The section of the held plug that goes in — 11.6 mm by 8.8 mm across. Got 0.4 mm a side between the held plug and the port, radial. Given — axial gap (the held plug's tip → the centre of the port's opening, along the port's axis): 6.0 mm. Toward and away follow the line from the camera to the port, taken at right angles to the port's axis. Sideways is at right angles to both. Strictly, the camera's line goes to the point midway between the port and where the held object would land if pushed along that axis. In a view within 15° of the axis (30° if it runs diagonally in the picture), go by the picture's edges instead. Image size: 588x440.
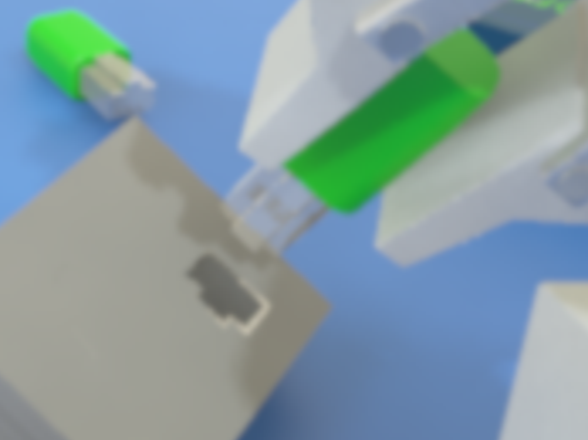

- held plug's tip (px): (254, 222)
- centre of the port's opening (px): (227, 290)
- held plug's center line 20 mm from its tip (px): (338, 144)
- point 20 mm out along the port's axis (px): (307, 216)
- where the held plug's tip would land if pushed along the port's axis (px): (232, 244)
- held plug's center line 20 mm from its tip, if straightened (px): (337, 141)
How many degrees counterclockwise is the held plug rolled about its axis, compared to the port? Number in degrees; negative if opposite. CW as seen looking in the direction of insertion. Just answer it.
+6
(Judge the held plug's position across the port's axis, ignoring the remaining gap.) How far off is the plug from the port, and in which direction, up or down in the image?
4.8 mm up
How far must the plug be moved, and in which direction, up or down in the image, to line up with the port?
4.8 mm down
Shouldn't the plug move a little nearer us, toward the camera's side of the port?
Yes
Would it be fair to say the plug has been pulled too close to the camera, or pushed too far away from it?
pushed
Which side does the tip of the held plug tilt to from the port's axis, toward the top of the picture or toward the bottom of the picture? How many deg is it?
1° up
